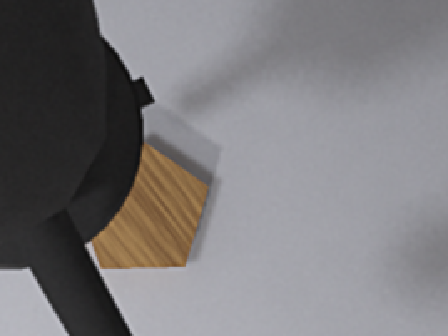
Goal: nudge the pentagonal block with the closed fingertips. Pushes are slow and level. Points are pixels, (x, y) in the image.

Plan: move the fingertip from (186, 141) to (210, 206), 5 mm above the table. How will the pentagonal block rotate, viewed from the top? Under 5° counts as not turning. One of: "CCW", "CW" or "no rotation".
CW
